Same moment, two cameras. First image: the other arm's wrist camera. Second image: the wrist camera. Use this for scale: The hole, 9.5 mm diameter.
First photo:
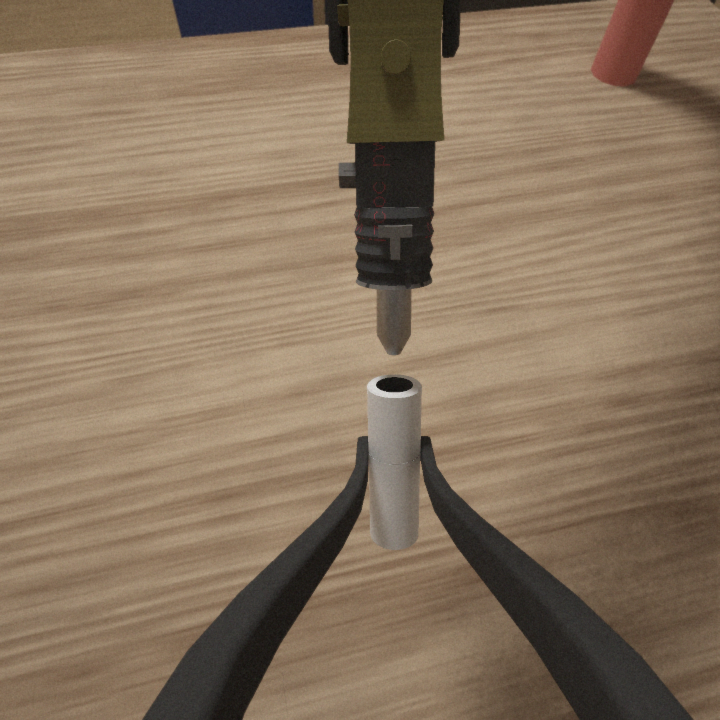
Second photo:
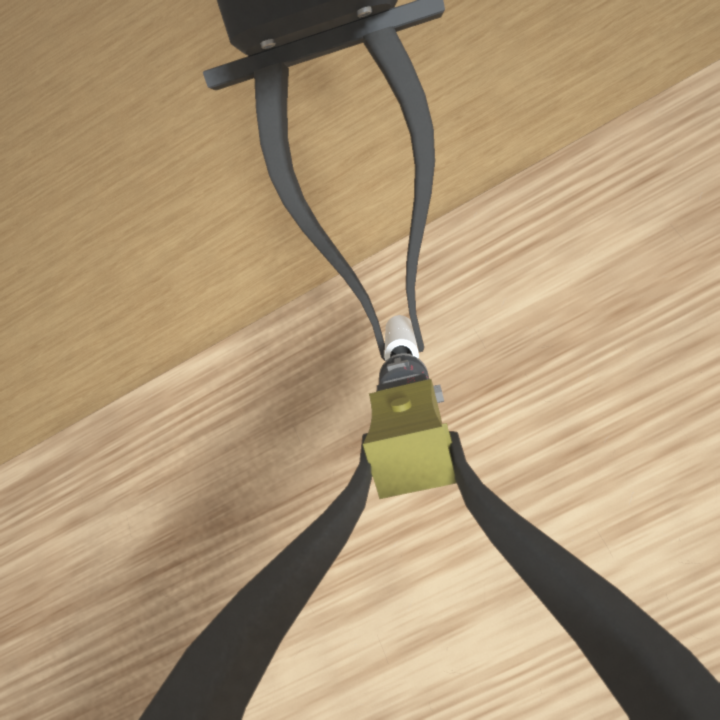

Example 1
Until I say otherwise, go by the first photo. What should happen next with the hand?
It's lined up and straight, so slide it straight in.
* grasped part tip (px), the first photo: [393, 352]
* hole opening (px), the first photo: [394, 384]
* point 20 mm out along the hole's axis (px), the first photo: [394, 308]
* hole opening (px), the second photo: [401, 356]
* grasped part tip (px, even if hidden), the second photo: [402, 362]
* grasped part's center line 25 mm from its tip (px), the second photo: [404, 383]
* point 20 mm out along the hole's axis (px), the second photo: [402, 371]
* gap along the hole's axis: 9 mm
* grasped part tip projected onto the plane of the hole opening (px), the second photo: [401, 355]
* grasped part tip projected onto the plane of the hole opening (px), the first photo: [393, 384]
